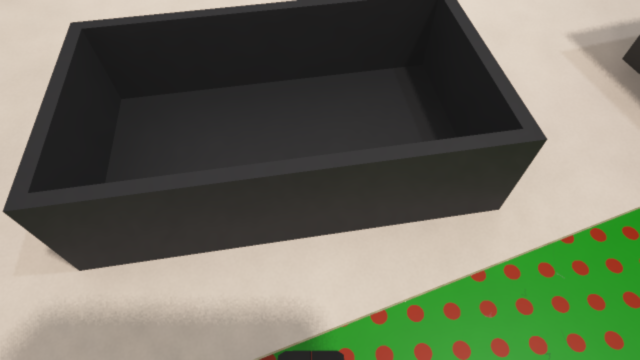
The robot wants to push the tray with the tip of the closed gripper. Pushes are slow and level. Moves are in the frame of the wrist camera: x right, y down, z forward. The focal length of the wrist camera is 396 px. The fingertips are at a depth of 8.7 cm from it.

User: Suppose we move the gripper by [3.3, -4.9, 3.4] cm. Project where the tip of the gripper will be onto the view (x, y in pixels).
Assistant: [421, 147]

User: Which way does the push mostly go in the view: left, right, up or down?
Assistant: up

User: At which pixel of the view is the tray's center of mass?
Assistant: [282, 124]

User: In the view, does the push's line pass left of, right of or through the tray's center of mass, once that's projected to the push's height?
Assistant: Right of it

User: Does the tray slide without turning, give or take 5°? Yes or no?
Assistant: No
